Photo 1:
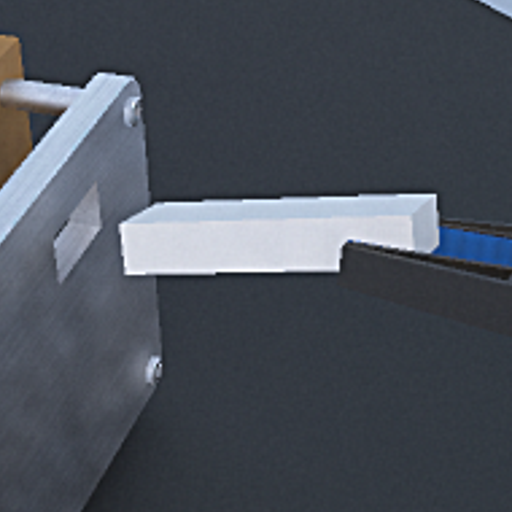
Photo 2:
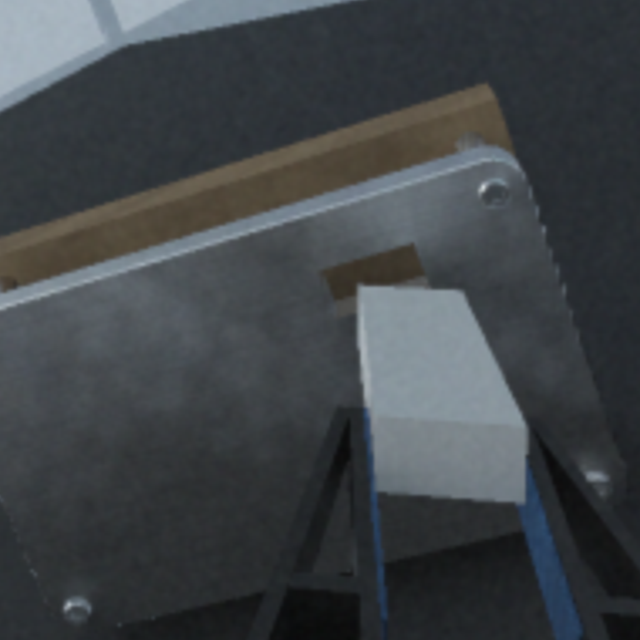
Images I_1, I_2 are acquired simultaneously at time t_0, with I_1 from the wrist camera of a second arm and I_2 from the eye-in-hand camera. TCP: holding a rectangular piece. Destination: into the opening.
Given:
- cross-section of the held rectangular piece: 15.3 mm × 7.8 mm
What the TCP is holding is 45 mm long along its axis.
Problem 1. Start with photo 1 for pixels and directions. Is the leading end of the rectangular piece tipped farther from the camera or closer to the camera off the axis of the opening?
Farther

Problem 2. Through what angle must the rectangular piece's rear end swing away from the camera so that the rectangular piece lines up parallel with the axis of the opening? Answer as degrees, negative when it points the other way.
4

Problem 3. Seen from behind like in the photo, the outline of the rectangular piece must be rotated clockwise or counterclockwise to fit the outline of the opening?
counterclockwise

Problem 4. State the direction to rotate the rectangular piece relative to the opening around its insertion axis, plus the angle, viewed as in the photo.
counterclockwise, 20°

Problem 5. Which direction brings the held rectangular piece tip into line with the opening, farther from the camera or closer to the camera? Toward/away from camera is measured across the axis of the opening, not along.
Closer

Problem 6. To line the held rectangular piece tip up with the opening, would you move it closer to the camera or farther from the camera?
Closer

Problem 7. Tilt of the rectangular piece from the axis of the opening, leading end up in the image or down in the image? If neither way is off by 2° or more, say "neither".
Down

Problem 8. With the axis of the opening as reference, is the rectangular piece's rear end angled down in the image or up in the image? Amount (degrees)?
Up, 10°

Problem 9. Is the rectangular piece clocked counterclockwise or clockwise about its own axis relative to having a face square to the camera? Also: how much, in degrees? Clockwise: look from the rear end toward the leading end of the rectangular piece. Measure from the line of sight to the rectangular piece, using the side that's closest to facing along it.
Counterclockwise, 12°
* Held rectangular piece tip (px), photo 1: (141, 237)
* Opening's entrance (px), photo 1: (78, 232)
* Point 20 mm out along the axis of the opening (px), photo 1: (200, 253)
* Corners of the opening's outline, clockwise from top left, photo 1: (96, 180), (101, 227), (59, 285), (53, 238)
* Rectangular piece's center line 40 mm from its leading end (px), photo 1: (392, 231)
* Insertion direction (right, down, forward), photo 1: [-0.94, -0.16, 0.30]
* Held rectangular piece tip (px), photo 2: (409, 313)
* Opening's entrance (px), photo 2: (373, 281)
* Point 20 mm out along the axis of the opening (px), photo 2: (381, 350)
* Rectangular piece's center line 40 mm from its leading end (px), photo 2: (443, 436)
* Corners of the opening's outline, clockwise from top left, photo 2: (316, 271), (413, 242), (431, 291), (334, 318)
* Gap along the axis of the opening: 9 mm
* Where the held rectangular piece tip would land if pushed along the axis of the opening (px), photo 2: (404, 286)
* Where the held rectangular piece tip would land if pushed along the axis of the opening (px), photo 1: (90, 229)
